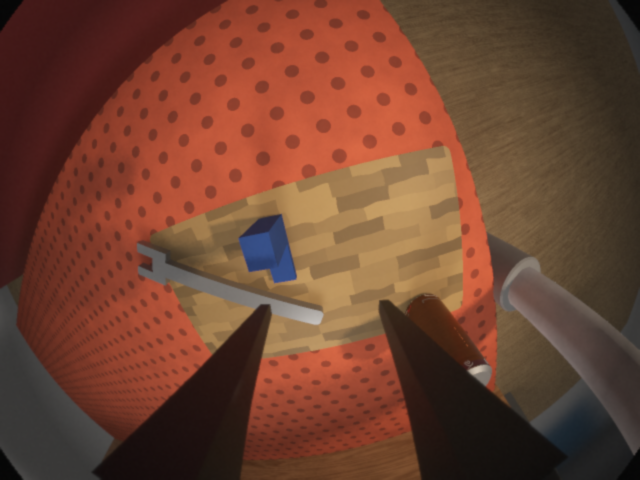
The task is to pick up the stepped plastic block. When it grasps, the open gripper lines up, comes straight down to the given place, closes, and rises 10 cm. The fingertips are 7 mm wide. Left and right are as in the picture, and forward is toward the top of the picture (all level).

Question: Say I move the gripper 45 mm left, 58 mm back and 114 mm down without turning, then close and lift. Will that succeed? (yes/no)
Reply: no
